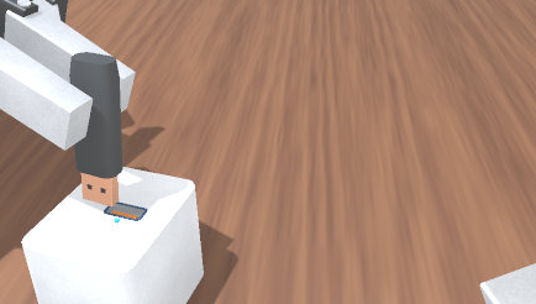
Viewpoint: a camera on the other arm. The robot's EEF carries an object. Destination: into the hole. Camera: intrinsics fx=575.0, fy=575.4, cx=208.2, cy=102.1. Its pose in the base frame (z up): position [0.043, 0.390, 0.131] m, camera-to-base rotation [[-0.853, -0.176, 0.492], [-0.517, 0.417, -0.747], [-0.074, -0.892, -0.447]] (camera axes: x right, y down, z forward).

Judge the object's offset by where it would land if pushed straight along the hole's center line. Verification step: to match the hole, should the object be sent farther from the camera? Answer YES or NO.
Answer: NO
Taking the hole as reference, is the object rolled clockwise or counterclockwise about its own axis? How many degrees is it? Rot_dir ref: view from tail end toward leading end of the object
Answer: 1 degree counterclockwise
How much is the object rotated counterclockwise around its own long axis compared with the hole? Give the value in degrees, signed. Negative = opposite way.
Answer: 1
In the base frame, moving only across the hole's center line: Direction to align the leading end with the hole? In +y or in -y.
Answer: -y
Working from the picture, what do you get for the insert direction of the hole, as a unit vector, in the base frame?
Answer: [0.00, 0.00, -1.00]
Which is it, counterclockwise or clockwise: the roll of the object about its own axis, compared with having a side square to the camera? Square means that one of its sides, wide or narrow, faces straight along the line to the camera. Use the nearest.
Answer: clockwise
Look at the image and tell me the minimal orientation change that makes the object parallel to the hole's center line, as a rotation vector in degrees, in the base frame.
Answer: [-6, 4, 0]
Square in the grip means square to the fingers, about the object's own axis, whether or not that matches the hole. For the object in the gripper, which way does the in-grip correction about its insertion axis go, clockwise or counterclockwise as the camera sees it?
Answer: clockwise
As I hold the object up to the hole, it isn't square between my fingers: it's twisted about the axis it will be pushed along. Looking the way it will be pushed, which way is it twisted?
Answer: Counterclockwise
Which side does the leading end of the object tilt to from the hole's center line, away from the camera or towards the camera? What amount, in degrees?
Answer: 1 degree towards
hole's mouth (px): [125, 211]
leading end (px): [100, 199]
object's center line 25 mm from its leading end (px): [97, 134]
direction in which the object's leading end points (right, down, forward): [-0.03, 0.92, 0.40]
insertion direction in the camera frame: [0.07, 0.89, 0.45]
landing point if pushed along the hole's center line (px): [102, 206]
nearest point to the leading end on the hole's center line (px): [124, 204]
